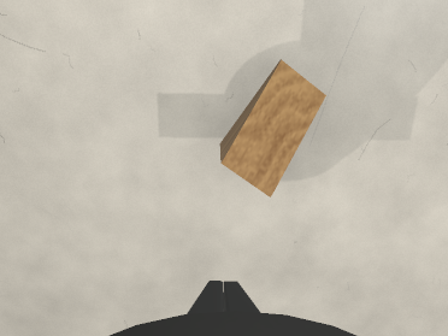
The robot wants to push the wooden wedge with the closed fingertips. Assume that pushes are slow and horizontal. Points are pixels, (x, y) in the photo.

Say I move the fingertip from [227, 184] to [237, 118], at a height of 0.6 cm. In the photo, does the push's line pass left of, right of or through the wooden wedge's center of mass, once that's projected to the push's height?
Left of it

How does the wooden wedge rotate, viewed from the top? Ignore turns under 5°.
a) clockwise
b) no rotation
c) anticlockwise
a
